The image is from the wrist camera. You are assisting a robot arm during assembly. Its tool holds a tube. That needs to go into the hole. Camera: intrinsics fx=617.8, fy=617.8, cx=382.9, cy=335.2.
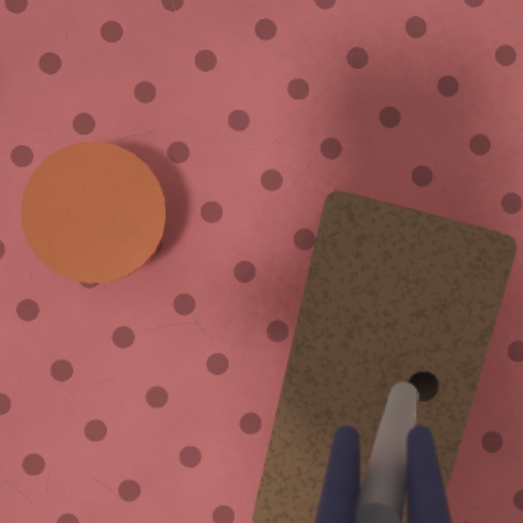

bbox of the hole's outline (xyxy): [407, 371, 439, 401]
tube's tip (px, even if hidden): (404, 394)
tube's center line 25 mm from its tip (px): (398, 422)
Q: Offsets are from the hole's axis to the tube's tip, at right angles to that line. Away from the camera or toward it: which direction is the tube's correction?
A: Away from the camera.
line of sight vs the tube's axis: 16°
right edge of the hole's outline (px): (438, 384)
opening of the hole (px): (423, 386)
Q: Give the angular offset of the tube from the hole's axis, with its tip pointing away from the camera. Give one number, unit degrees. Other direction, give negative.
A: 1
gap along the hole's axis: 9.0 mm
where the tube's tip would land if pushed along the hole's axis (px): (403, 386)
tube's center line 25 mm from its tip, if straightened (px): (407, 423)
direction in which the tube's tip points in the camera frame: [0.09, -0.18, 0.98]
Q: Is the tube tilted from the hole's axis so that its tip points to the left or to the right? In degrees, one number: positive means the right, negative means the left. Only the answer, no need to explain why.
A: 5
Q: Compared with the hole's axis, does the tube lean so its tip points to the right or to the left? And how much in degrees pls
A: 5° right
